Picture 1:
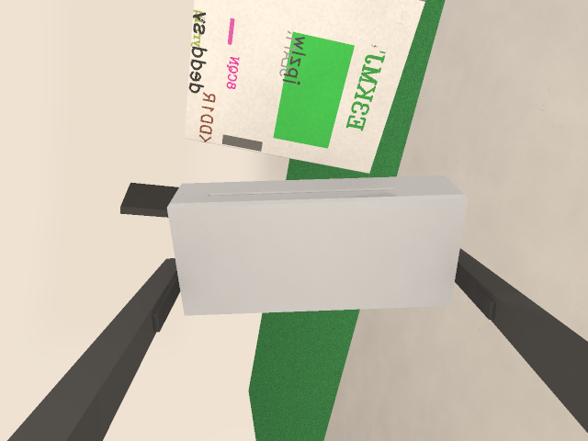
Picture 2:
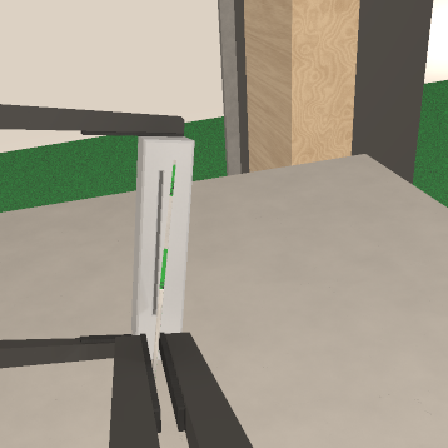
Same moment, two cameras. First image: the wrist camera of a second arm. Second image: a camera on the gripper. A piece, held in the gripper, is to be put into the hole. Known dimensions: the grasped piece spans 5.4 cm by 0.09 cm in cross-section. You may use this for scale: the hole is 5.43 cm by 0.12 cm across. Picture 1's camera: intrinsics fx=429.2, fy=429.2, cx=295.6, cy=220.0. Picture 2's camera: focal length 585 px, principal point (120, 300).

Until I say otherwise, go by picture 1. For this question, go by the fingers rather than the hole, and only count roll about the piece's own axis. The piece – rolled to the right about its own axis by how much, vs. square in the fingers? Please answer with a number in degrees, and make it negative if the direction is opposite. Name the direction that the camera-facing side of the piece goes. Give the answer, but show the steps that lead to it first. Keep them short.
Across its leading end, its midline runs from (189, 138) to (364, 172)
Square in the fingers, that would run from (188, 142) to (363, 168)
So it's rolled about 5° to the left
Final answer: -5
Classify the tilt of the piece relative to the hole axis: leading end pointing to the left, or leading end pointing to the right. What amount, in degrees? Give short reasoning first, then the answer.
Leading end at (278, 156)
30 mm back along its center line: (300, 47)
If it were straight, that would be at (274, 43)
The difference has a component of 25.6 px to the right
At about 3.92 px/mm, that's 25.6 / 3.92 = 6.5 mm
Its tail end leans asin(6.5 / 30) = 13° that way, so its leading end points to the left
Final answer: Left, 13°
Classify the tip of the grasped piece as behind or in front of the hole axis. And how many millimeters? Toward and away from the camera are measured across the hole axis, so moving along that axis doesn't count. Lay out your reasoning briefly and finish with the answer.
Picture 1: leading end at (278, 156), hole at (302, 191)
Picture 2: leading end at (167, 235), hole at (157, 246)
Let g be the gap along the axis, d the offset away from picture 1's camera, and s the offset to the right in picture 1
s ≈ -6.5 mm
In picture 1 it looks 10.4 mm out along the axis: 0.93 g + 0.36 d + 0.01 s = 10.4
In picture 2 it looks 4.7 mm across the axis (right is positive): 0.92 d - 0.38 s = 4.7
Solving: g = 10.3 mm, d = 2.4 mm
Final answer: Behind, 2.4 mm
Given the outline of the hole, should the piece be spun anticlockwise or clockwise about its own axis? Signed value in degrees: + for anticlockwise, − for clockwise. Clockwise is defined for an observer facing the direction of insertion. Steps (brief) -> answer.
Across its leading end, its midline runs from (189, 138) to (364, 172)
Matched to the hole, that would run from (189, 139) to (364, 171)
So it's rolled about 2° clockwise
Final answer: 2
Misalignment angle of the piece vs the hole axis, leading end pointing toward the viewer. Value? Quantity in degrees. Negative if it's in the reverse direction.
-7
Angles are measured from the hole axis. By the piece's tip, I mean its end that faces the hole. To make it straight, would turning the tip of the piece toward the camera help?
Yes
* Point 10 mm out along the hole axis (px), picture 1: (301, 158)
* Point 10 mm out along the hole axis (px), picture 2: (160, 252)
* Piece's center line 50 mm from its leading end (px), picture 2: (160, 309)
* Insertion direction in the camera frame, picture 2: [-0.02, -0.32, 0.95]
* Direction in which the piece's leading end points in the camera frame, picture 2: [0.11, -0.51, 0.85]
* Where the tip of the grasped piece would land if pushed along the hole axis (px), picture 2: (165, 229)
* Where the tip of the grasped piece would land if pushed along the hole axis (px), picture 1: (280, 189)
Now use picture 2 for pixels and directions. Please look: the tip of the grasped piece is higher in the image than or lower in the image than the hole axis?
Higher
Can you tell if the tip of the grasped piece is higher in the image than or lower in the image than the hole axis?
Higher
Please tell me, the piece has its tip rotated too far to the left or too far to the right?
Too far to the right.
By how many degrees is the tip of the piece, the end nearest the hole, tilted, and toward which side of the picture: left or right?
8° to the right
